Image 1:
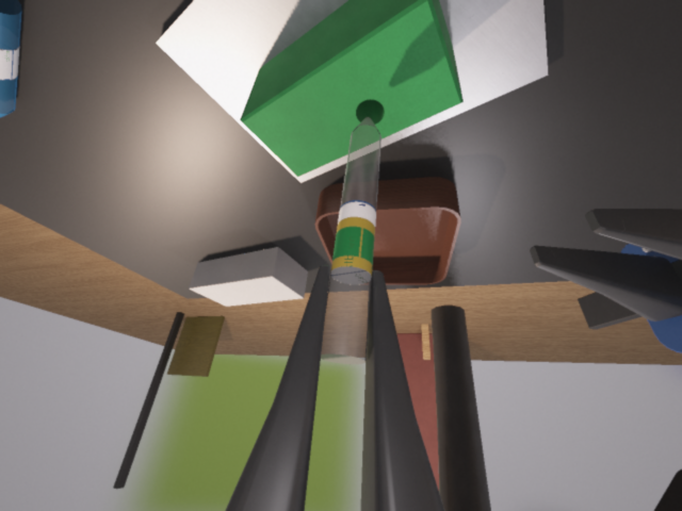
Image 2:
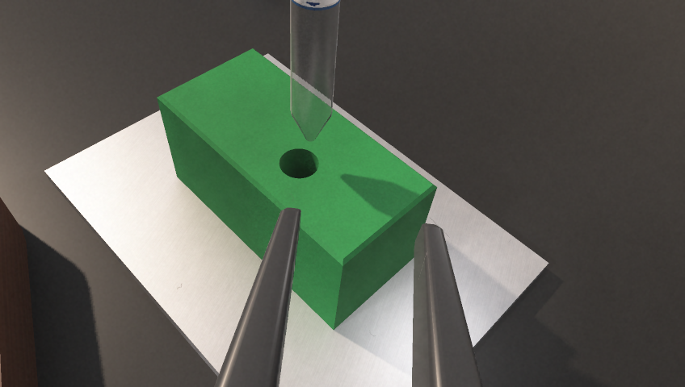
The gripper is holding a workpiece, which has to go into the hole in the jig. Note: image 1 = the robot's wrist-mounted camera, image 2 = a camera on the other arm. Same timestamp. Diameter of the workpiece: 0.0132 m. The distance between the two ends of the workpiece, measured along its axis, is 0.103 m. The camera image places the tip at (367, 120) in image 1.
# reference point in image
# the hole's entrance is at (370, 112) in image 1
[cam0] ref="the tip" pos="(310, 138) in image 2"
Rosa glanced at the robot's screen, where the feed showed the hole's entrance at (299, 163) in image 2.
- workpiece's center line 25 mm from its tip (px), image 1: (363, 160)
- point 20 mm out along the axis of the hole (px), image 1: (368, 141)
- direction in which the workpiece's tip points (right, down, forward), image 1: [0.11, -0.87, 0.49]
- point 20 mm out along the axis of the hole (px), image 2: (299, 121)
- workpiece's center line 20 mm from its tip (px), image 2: (312, 91)
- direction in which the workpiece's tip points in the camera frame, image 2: [-0.07, 0.64, 0.77]
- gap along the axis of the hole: 11 mm
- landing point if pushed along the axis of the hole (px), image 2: (309, 159)
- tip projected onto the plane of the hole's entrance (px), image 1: (368, 105)
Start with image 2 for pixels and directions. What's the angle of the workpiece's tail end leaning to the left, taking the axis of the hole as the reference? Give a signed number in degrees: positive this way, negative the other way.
0.2
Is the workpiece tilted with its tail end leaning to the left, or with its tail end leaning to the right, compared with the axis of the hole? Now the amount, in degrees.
left, 0.2 deg
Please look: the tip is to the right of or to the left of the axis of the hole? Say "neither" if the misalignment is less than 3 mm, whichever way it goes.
right
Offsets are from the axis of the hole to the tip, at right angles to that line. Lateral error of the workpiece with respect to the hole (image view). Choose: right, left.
Right
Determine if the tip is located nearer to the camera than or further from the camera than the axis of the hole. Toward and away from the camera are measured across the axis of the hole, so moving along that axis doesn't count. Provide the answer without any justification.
further
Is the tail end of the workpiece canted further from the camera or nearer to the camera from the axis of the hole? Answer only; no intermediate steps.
further
